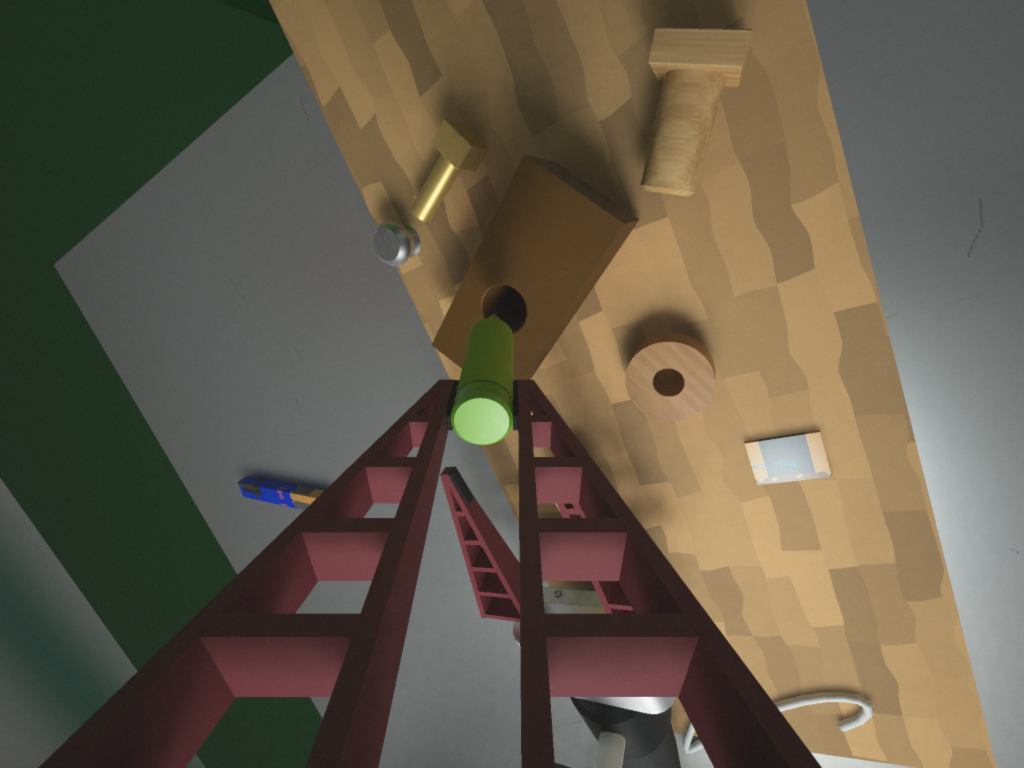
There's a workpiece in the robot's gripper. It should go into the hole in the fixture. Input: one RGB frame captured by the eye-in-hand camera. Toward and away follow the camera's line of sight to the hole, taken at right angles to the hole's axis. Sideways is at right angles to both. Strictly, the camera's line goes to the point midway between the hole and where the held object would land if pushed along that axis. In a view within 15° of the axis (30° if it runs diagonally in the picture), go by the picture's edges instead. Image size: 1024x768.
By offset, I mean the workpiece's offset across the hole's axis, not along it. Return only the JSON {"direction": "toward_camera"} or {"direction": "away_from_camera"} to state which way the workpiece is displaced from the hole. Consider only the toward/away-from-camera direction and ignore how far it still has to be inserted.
{"direction": "away_from_camera"}
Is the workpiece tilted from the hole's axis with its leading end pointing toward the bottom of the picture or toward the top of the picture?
Up
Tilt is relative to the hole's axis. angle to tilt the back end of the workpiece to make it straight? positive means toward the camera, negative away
-18°
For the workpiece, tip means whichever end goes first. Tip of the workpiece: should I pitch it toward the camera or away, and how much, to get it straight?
Toward, 18°
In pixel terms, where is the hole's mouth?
[503, 309]
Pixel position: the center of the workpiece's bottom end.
[494, 315]
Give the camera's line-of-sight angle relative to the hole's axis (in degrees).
28
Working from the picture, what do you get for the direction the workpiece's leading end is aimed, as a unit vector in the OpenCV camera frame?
[0.00, -0.48, 0.88]
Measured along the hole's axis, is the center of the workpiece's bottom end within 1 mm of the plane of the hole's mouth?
No
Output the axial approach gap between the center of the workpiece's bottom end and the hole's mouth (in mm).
8
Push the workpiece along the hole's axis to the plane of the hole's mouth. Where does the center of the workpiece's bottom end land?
[502, 311]
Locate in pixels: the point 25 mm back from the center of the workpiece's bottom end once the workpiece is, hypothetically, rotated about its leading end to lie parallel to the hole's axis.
[467, 329]
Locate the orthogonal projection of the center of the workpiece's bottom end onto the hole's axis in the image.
[495, 313]
